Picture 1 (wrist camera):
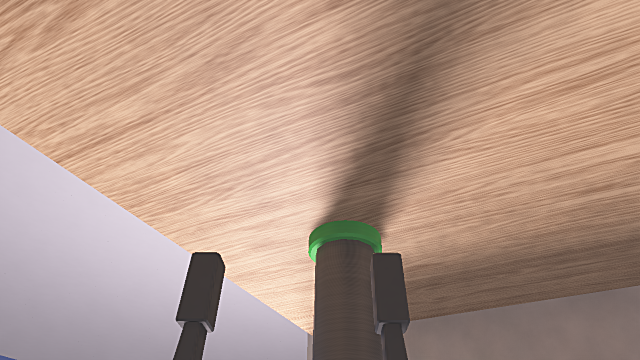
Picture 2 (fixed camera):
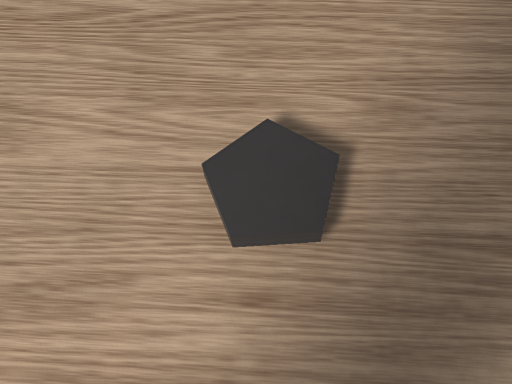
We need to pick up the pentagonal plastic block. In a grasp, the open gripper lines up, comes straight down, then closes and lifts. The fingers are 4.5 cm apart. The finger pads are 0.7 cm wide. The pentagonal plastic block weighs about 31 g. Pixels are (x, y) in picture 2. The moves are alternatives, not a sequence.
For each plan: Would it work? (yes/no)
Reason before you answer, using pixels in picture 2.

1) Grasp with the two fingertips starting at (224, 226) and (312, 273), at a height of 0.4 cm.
Way in: a finger hits the pentagonal plastic block at (225, 209).
Answer: no

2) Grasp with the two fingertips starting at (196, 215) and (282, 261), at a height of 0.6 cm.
Way in: clear.
The fingers overlap it by 0.6 cm from their tips.
They meet a corner or a slope.
That's too steep for friction to hold.
Answer: no
